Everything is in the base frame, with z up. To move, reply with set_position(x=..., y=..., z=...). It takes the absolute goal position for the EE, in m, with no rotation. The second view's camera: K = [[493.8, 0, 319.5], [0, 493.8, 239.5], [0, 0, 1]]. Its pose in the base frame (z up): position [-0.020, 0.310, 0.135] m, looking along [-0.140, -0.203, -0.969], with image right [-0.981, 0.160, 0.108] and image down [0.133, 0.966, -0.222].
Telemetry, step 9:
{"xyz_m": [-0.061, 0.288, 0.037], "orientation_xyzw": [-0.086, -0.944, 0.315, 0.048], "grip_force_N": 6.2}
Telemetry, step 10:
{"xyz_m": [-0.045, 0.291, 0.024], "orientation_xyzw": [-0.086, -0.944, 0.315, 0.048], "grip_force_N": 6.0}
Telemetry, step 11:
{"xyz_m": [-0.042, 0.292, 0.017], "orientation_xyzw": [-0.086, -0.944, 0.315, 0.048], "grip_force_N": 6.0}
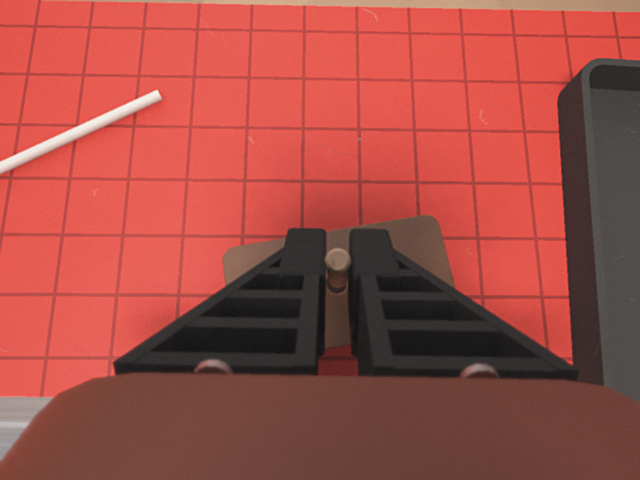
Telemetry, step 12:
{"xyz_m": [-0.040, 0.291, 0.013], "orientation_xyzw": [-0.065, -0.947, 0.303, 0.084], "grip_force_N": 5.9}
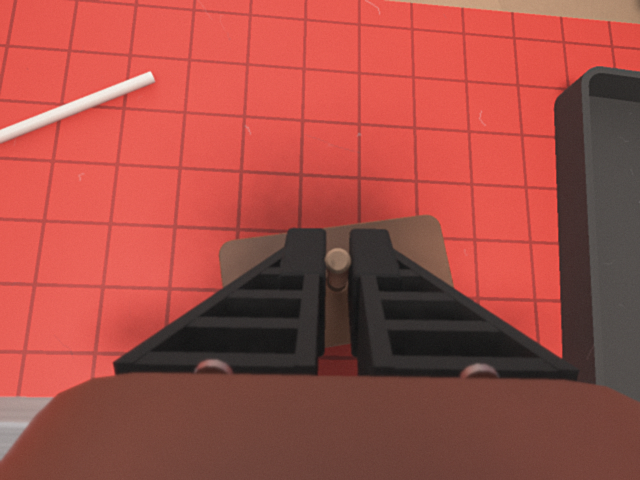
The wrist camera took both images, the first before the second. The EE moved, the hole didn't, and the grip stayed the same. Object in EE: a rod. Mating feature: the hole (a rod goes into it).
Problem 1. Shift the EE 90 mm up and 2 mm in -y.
set_position(x=-0.040, y=0.289, z=0.103)
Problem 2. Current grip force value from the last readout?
5.9 N
